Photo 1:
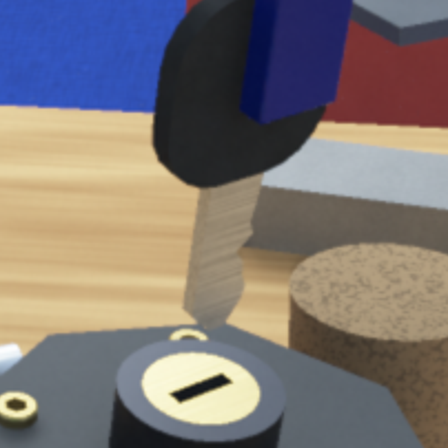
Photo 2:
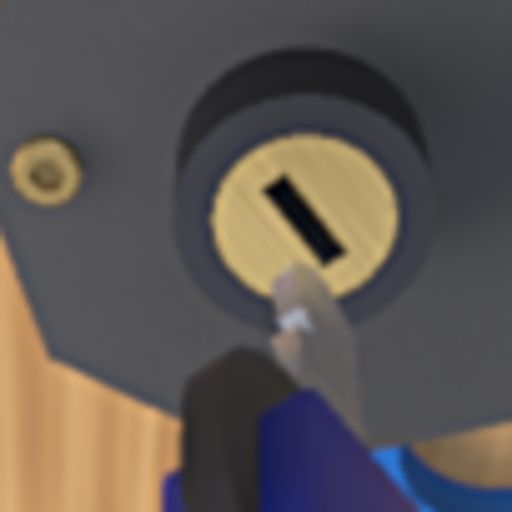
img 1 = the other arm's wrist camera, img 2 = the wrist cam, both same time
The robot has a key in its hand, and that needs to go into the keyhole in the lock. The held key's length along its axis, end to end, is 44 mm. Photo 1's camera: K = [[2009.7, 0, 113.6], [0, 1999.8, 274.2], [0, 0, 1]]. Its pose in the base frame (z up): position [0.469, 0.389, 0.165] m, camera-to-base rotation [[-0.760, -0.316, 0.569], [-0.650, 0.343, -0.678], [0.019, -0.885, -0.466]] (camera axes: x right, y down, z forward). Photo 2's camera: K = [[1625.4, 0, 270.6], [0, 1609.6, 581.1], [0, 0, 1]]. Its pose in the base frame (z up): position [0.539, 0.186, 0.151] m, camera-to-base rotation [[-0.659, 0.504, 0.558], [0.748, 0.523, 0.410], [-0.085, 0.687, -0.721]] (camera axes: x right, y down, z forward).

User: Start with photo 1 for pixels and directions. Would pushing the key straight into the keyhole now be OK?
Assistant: Yes. It's lined up and straight, so slide it straight in.
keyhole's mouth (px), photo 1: [201, 388]
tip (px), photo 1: [210, 324]
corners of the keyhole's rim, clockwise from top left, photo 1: [167, 393], [222, 372], [234, 382], [179, 404]
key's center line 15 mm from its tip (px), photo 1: [227, 215]
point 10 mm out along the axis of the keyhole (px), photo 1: [211, 319]
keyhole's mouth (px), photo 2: [304, 221]
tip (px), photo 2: [309, 281]
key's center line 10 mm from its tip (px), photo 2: [313, 352]
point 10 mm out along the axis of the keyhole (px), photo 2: [309, 285]
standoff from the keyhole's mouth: 9 mm
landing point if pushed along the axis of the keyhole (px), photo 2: [305, 221]
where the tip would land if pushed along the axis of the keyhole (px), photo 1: [200, 388]
